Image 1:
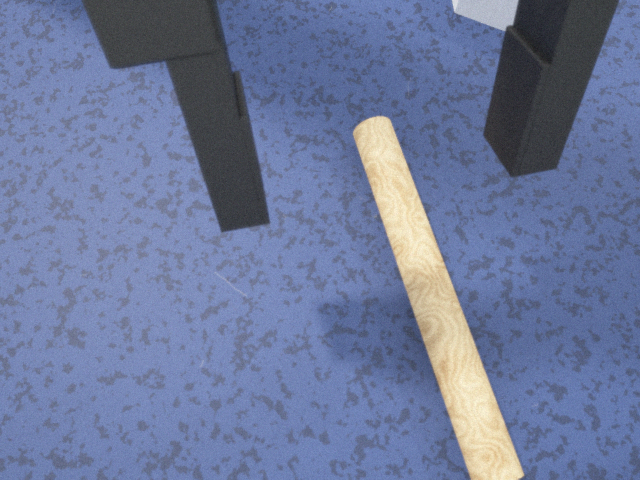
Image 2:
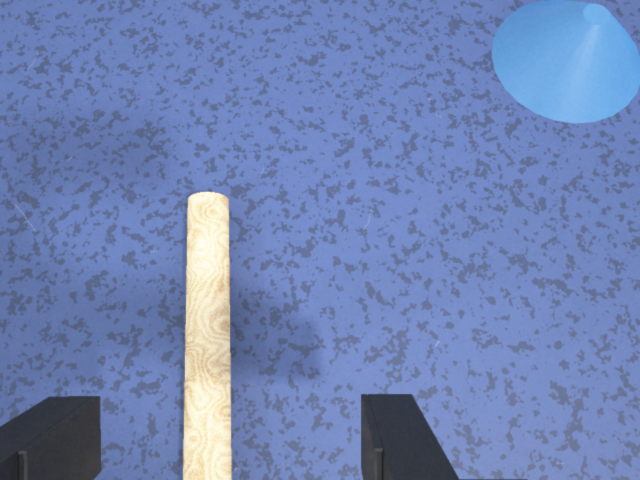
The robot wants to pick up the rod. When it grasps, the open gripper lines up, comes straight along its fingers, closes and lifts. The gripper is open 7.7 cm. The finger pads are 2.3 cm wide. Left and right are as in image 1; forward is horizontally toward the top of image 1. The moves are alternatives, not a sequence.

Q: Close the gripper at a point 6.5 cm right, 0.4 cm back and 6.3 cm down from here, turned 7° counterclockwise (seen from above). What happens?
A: A finger hits the rod on the way in.

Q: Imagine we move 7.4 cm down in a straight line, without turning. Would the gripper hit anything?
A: Yes

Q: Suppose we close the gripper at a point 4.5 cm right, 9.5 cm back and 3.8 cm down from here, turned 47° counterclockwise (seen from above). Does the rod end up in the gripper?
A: No

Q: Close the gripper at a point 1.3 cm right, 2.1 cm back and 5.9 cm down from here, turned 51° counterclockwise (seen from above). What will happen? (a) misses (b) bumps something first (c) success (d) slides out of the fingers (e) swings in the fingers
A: b

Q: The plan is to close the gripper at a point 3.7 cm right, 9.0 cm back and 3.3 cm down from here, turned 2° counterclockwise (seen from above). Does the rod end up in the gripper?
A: No.

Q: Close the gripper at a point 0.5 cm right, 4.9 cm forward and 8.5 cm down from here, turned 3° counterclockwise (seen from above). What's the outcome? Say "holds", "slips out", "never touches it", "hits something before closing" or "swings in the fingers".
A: hits something before closing
